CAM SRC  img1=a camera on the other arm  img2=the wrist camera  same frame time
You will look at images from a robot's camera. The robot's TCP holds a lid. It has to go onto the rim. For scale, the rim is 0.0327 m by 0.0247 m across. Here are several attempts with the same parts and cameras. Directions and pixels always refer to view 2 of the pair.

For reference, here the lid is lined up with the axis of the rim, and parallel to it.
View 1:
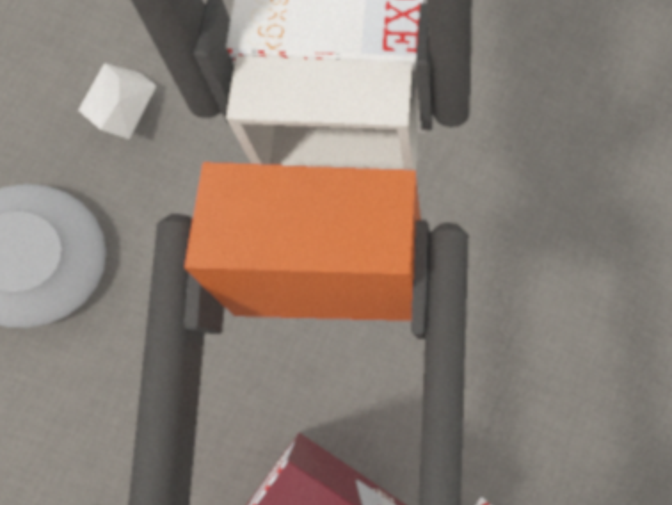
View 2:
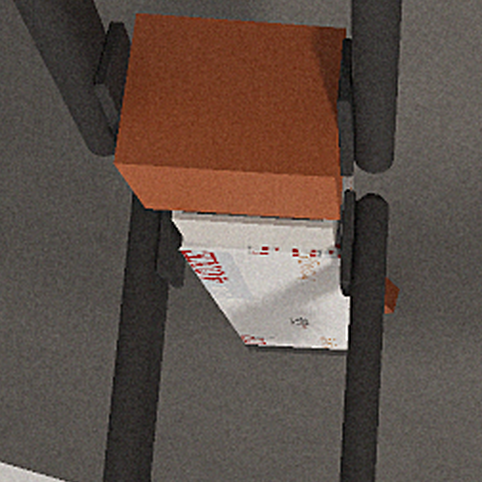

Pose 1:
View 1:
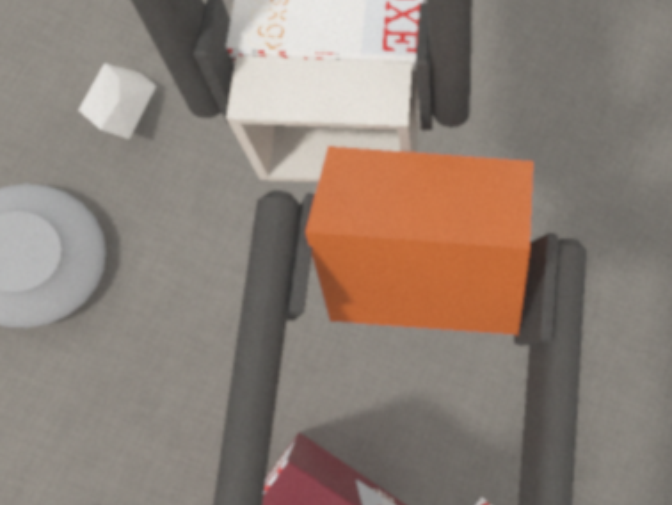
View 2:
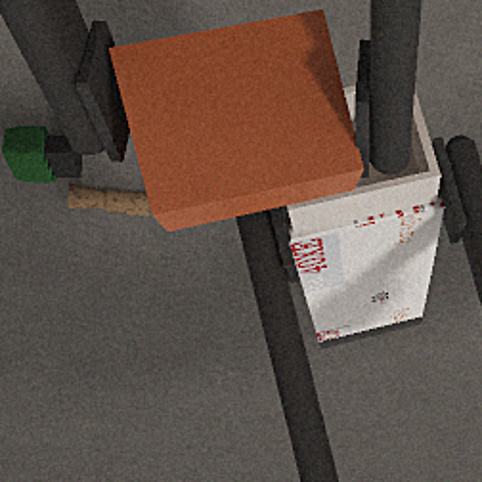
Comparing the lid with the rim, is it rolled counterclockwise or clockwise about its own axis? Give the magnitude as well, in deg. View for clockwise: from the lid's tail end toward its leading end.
1° counterclockwise
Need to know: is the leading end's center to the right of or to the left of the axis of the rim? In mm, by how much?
21 mm left
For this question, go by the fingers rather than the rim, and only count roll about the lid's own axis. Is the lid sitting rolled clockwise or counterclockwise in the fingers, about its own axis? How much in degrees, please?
18° counterclockwise
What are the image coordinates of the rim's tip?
(350, 140)
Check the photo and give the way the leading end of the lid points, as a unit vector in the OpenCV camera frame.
[-0.18, 0.02, 0.98]
